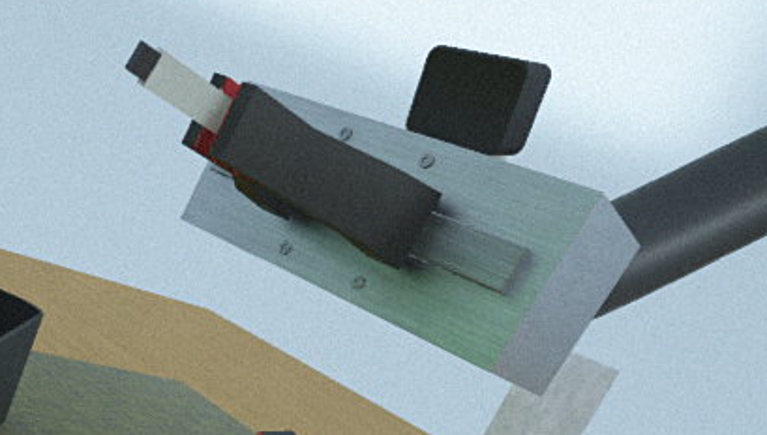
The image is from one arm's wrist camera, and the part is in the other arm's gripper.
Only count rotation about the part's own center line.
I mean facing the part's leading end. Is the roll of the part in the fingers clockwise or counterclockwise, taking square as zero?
clockwise

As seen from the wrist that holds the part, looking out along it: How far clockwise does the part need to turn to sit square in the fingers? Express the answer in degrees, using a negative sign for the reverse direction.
11

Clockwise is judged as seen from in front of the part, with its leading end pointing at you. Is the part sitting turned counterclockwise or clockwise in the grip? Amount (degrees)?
clockwise, 11°

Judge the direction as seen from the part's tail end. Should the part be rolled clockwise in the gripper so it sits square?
yes
